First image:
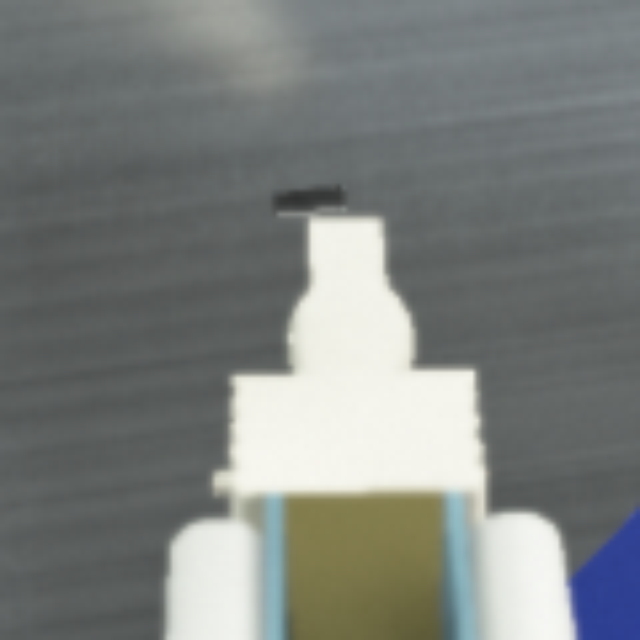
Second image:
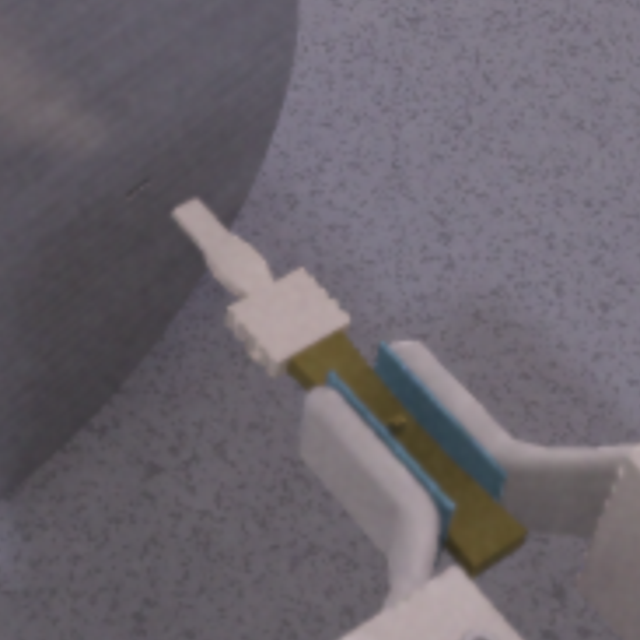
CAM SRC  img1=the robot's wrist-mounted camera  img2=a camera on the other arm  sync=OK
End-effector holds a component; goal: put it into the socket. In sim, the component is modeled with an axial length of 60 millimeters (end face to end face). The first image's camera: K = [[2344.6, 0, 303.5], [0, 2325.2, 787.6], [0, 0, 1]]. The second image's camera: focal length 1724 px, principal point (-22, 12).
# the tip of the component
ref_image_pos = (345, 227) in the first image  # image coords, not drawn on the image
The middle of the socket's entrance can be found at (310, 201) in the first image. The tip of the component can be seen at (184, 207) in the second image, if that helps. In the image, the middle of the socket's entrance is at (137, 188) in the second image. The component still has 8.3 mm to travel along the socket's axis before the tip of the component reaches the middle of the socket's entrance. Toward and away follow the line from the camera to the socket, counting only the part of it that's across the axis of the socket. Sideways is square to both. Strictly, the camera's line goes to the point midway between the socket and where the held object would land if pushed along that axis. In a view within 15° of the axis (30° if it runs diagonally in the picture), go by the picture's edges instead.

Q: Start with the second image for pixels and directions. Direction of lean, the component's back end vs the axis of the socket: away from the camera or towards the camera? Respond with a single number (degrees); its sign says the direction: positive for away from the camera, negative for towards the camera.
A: -6.5

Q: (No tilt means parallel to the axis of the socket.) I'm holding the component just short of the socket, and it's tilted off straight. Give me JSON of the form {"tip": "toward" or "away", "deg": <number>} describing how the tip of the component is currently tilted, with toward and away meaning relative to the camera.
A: {"tip": "away", "deg": 6.5}

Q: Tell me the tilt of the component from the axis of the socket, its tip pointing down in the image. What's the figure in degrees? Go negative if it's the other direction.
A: -9.6

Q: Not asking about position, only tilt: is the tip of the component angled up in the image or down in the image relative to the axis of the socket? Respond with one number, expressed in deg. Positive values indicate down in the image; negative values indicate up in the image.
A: -9.6

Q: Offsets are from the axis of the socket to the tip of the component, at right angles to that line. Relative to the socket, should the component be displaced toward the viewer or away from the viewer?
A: Away from the viewer

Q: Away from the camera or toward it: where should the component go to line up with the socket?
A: Away from it

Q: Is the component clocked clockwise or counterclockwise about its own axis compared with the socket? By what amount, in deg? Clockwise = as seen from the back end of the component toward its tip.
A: 0.0°

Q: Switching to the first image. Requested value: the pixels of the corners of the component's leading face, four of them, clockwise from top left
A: (309, 219), (381, 218), (381, 235), (309, 237)

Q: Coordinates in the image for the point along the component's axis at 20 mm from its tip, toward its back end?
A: (355, 433)

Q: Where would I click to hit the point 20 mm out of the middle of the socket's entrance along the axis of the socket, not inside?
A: (390, 386)

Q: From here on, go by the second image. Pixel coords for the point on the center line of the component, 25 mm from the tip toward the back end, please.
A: (302, 337)

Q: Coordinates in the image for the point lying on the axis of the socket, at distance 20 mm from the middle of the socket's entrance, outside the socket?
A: (248, 272)

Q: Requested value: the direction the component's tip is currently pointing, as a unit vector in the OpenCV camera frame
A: [-0.51, -0.58, 0.63]

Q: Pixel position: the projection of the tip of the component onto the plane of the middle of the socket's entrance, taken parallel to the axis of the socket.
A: (139, 173)

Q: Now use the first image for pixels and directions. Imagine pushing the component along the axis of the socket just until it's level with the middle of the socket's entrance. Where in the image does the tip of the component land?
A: (313, 156)

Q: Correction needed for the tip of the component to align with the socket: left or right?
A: left

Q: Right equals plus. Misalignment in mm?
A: 1.2 mm
